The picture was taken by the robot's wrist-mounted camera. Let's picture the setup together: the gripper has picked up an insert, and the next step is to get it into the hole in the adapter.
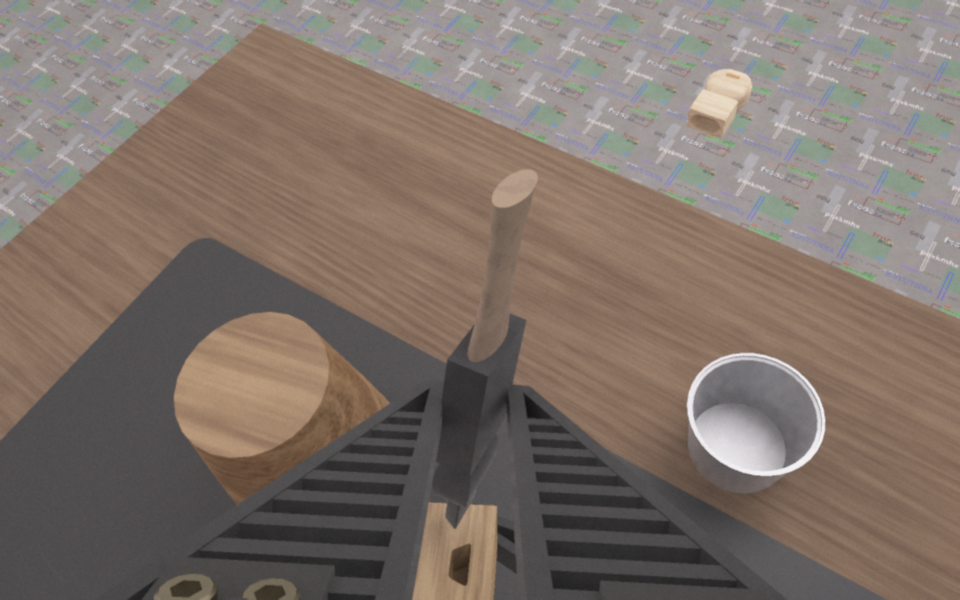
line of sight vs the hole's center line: 37 degrees
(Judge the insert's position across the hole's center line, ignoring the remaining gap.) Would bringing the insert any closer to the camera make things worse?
No
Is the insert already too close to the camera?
No
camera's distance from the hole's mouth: 16.9 cm
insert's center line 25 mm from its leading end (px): (471, 434)
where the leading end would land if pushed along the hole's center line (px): (459, 529)
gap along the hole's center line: 6.5 mm
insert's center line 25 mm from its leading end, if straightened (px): (453, 426)
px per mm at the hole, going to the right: 4.6
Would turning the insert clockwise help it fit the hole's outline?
No.
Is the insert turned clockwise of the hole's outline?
Yes.
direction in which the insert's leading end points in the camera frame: [-0.12, 0.79, 0.61]
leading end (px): (458, 509)
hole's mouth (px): (459, 563)
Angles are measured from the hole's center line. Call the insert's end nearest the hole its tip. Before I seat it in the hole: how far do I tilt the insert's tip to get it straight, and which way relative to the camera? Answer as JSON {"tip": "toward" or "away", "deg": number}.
{"tip": "toward", "deg": 6}
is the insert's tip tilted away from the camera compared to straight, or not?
yes
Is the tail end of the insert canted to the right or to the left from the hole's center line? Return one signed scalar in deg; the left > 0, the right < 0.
-8
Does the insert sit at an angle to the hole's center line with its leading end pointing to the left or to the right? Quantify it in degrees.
left, 8 degrees
